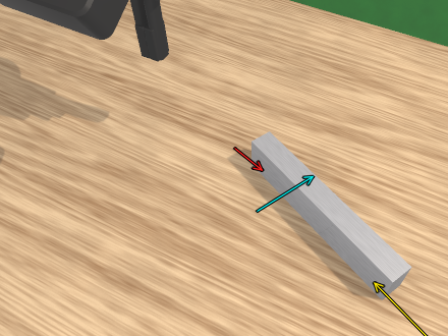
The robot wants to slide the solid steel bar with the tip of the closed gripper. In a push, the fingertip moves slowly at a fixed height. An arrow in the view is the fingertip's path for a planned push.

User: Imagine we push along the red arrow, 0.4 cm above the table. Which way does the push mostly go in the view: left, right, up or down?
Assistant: right

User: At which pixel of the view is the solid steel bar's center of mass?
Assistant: [321, 209]

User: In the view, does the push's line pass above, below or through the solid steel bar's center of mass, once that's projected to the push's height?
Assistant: Through it

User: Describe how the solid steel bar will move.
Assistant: It slides along with almost no turn.
